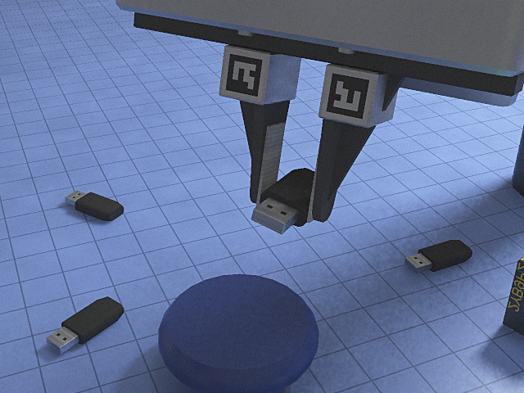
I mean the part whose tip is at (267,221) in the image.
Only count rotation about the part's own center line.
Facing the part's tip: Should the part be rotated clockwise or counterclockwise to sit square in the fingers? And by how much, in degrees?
11° counterclockwise

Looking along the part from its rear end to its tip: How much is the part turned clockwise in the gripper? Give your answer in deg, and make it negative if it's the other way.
-11

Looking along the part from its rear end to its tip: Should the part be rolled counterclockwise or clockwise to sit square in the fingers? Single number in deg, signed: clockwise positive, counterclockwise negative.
11

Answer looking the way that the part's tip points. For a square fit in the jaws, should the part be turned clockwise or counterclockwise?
Clockwise
